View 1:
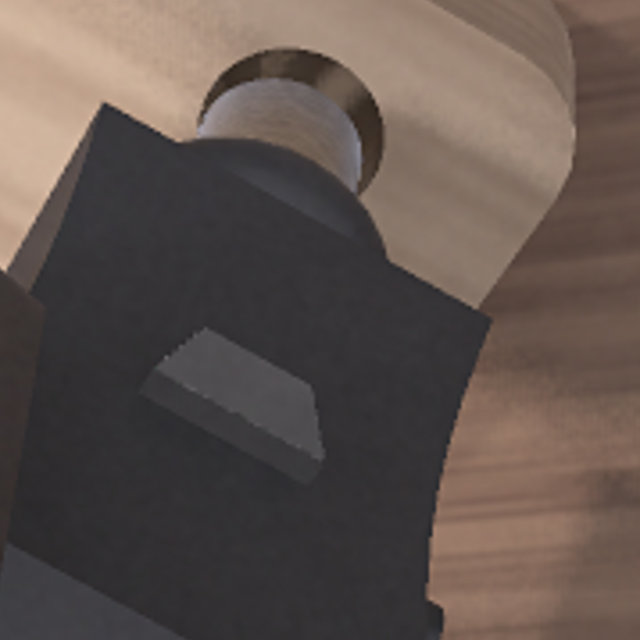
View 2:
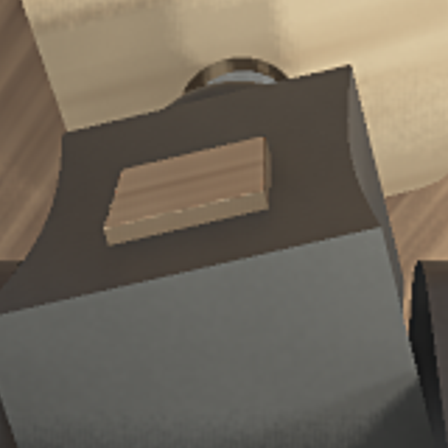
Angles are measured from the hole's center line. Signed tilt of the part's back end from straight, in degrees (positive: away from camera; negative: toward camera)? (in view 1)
+7°
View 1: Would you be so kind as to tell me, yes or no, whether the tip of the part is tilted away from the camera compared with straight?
No
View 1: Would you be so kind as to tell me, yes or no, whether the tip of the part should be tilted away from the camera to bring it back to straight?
Yes
